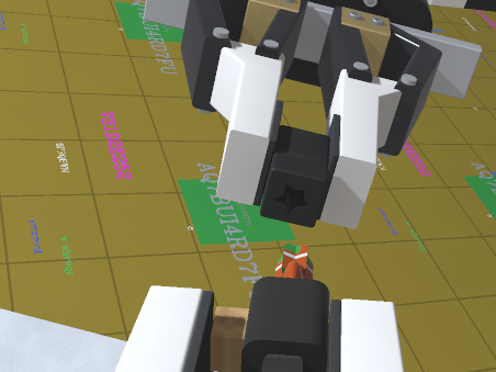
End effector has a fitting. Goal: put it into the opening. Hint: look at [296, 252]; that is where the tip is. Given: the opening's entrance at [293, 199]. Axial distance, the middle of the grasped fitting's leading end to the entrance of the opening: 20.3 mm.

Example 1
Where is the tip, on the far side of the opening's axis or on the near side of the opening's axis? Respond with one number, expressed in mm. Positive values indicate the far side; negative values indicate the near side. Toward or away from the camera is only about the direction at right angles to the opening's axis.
0

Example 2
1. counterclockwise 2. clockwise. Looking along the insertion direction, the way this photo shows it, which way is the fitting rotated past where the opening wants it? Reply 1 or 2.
1

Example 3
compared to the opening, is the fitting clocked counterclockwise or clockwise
counterclockwise

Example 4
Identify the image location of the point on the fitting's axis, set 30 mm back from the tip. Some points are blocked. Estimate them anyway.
[285, 350]

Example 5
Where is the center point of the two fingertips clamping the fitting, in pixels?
[270, 336]

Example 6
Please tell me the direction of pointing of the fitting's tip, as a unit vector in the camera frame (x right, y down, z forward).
[0.03, -0.45, 0.89]

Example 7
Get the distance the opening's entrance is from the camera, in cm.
19.2 cm

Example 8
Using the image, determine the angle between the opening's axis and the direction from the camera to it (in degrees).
32.5°

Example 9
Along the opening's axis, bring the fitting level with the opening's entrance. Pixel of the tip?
[301, 201]
